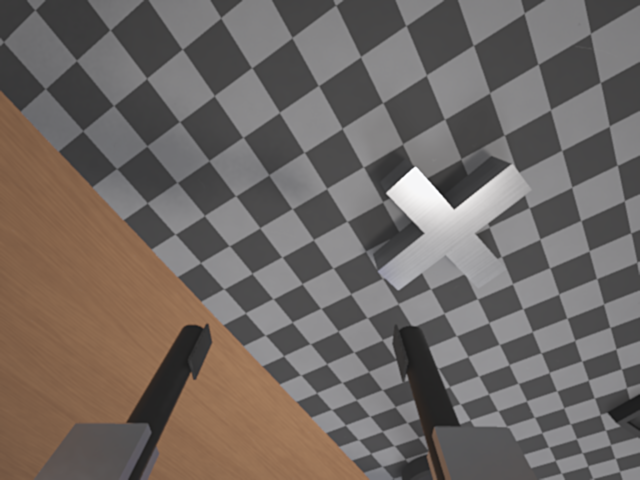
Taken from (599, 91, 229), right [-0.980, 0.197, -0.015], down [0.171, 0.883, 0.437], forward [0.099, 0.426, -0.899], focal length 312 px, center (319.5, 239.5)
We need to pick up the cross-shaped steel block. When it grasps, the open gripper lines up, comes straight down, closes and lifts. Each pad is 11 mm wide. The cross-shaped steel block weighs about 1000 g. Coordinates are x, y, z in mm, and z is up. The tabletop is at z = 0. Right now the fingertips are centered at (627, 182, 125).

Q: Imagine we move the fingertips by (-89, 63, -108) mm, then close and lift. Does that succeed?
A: No.

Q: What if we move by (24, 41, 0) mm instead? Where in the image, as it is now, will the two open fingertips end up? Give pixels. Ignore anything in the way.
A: (194, 401) and (353, 403)

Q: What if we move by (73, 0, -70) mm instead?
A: (141, 273) and (260, 274)

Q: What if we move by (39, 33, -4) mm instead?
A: (163, 388) and (320, 389)

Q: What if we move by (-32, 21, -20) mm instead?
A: (297, 327) and (452, 328)

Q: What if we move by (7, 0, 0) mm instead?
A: (195, 335) and (377, 336)

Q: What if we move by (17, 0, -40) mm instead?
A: (205, 286) and (347, 287)

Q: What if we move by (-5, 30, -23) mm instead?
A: (253, 342) and (399, 343)

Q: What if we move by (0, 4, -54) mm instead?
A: (243, 275) and (376, 275)
